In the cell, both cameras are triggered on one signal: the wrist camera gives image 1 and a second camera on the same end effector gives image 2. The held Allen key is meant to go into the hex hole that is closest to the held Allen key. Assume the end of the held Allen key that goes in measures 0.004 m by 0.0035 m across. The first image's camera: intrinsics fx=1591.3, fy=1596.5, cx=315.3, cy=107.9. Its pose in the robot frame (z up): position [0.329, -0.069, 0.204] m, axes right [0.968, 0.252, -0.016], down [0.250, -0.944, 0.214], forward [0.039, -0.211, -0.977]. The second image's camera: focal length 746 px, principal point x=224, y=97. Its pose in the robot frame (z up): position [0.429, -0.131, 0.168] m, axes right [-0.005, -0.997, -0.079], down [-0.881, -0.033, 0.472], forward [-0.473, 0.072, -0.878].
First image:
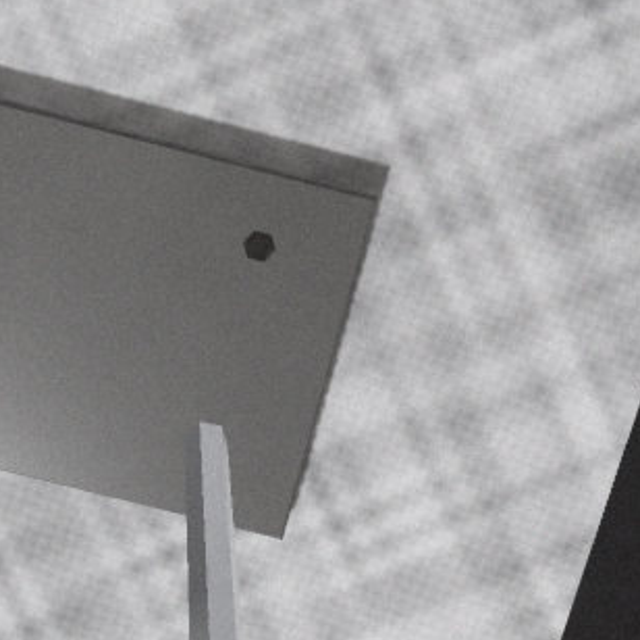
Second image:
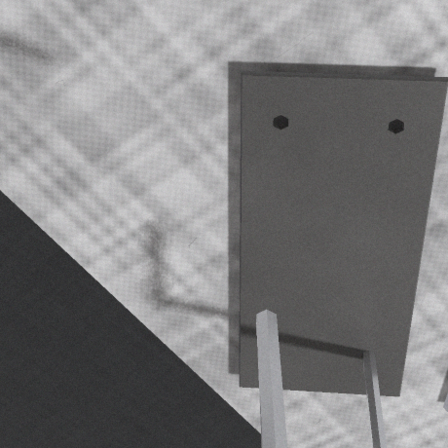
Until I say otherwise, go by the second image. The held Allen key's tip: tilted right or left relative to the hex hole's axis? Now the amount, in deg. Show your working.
Tip at x=266, y=317
20 mm back along its center line: x=271, y=401
If it were straight, that would be at x=262, y=413
The difference has a component of 8.8 px right
At about 6.6 px/mm, that's 8.8 / 6.6 = 1.3 mm
Its back end leans asin(1.3 / 20) = 4° that way, so its tip points left
So: 4 degrees left
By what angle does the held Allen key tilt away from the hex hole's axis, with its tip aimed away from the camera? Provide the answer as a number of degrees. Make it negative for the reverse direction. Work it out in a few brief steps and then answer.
If it were straight, the held Allen key would be seen about 45° from end-on
It's seen about 37° from end-on
Its back end leans 45 - 37 = 8° closer to the camera, so its tip points farther from the camera
So: 8
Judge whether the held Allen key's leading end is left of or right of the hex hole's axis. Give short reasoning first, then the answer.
Tip at x=266, y=317, hex hole at x=280, y=122
Gap along the axis ≈ 65.2 mm
Pushed straight in, it lands at x=273, y=129
Its miss has a component of 6.7 px left
Scale that way ≈ 3.97 px/mm
Offset = 6.7 / 3.97 = 1.7 mm
So: Left
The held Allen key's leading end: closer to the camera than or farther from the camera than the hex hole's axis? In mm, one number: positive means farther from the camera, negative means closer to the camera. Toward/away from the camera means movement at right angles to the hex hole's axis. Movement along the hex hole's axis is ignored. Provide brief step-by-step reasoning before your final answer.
The second image: tip at x=266, y=317, hex hole at x=280, y=122
The first image: tip at x=205, y=439, hex hole at x=259, y=246
Let g be the gap along the axis, d the offset away from the second image's camera, and s the offset to the right in the second image
s ≈ -1.7 mm
In the second image it looks 34.5 mm out along the axis: 0.5 g + 0.87 d + 0.01 s = 34.5
In the first image it looks -1.9 mm across the axis (right is positive): -1.0 d - 0.09 s = -1.9
Solving: g = 65.5 mm, d = 2.1 mm
So: 2.1
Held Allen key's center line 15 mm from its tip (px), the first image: x=210, y=531
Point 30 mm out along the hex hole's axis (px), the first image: x=246, y=326
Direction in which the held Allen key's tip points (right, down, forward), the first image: [-0.09, -0.31, 0.95]
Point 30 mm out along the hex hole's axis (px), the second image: x=279, y=192
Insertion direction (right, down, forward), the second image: [0.08, -0.47, 0.88]
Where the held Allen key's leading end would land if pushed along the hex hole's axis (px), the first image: x=247, y=230
